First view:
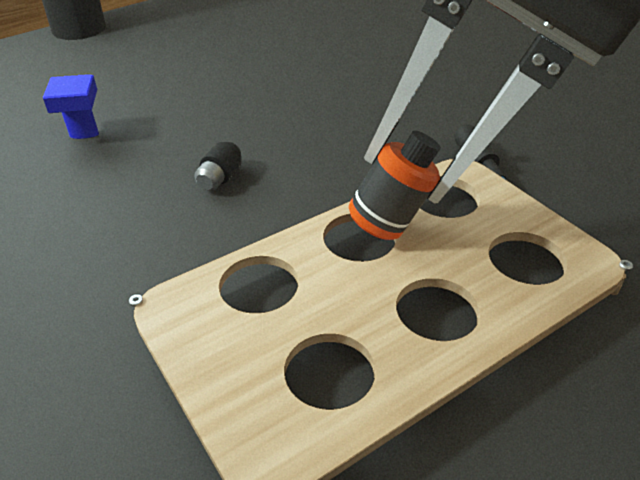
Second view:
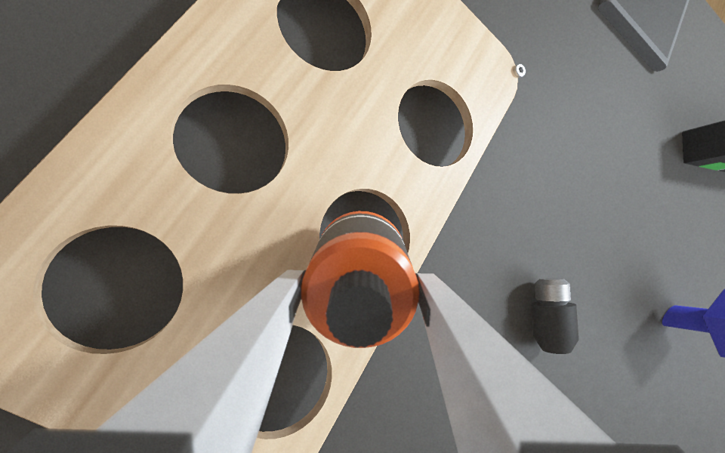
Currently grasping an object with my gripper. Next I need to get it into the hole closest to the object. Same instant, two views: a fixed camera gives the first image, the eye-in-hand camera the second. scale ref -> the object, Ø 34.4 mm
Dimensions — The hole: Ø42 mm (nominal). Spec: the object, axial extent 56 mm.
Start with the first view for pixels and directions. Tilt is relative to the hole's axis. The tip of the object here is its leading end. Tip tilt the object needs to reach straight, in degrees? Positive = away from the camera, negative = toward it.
+12°

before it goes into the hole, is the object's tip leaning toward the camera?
yes

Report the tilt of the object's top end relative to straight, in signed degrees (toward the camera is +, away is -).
-12°

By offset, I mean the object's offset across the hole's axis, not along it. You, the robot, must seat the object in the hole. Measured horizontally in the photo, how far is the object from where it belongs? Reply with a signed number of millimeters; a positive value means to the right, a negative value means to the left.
+7.4 mm

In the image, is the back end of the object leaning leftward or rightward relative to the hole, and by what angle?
Rightward, 26°

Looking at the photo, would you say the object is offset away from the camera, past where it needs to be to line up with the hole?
Yes
